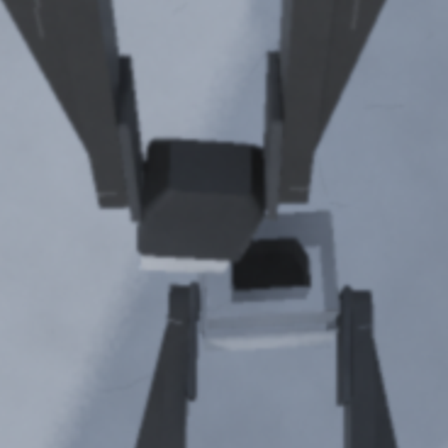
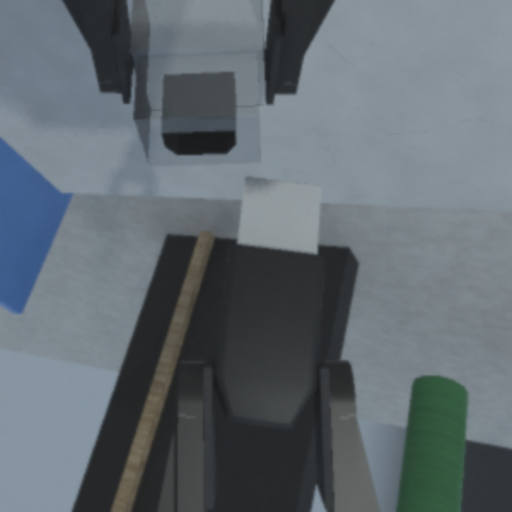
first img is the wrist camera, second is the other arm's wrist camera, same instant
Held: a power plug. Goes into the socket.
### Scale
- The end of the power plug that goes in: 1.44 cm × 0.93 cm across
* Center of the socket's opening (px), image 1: (270, 263)
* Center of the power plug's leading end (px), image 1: (182, 246)
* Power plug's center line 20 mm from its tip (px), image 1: (194, 213)
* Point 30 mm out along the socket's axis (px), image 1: (278, 226)
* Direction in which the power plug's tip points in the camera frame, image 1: [-0.10, 0.25, 0.96]
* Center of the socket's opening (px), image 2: (200, 143)
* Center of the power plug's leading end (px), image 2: (280, 189)
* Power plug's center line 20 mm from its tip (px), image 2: (271, 290)
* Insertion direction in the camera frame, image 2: [0.01, -0.86, 0.52]
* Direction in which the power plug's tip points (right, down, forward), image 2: [0.13, -0.87, 0.47]
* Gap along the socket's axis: 9.8 mm
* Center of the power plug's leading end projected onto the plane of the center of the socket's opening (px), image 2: (278, 145)
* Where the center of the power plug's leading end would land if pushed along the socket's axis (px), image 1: (184, 257)
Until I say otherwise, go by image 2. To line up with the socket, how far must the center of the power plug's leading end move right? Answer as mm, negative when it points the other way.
-15.8
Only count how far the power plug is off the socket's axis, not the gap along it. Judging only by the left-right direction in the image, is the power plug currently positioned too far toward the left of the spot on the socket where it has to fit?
No
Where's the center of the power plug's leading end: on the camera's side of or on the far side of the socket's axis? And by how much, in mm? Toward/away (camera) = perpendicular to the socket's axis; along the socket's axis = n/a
Far side, 1.5 mm
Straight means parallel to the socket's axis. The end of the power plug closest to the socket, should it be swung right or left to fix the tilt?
It should be swung left.
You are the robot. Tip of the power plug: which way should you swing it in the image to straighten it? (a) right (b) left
b
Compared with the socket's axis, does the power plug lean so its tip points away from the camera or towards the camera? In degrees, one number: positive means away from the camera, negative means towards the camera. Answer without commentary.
-3
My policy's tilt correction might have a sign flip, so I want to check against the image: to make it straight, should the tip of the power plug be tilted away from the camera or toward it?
The tip should be tilted away from the camera.
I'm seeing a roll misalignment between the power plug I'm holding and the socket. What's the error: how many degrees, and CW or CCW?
5° CW
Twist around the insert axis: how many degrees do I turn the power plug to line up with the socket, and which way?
5°, counterclockwise
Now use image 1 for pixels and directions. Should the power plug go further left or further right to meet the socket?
right
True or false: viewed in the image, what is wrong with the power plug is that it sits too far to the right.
False
